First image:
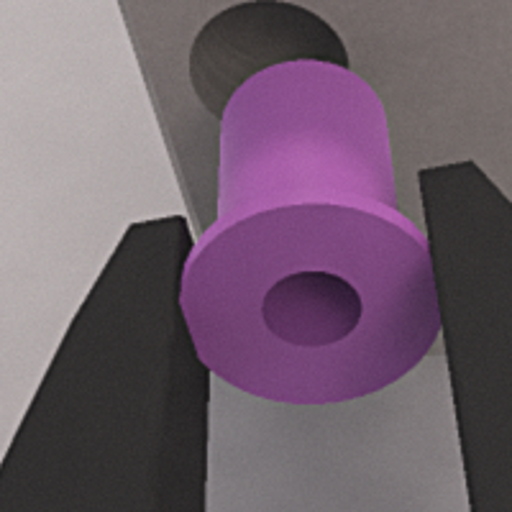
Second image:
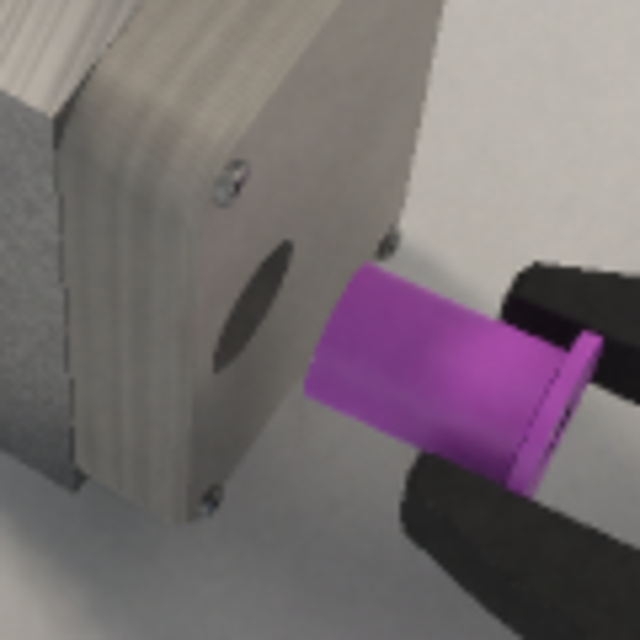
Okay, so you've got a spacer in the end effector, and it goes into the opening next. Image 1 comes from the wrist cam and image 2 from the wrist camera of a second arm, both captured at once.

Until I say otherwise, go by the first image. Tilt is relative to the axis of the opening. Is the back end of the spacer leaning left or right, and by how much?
Right, 4°
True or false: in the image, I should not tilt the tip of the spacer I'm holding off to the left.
True
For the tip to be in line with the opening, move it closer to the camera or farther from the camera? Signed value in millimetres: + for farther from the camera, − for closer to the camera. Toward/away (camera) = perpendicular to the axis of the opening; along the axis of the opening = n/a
-0.9
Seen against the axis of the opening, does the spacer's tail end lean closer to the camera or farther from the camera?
closer
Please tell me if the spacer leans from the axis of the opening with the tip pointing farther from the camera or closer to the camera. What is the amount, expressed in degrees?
2° farther
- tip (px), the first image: (303, 131)
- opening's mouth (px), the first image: (268, 70)
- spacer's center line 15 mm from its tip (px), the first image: (308, 227)
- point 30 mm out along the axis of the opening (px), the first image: (243, 267)
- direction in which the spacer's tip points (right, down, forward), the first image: [0.02, -0.59, 0.81]
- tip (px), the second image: (337, 329)
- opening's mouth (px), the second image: (252, 306)
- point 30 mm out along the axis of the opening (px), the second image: (498, 445)
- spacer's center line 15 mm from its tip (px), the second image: (464, 388)
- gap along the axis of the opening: 8.5 mm
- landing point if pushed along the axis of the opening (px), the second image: (269, 291)
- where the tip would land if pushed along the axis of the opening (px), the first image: (307, 82)
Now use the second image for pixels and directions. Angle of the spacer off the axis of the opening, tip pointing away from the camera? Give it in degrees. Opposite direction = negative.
-1
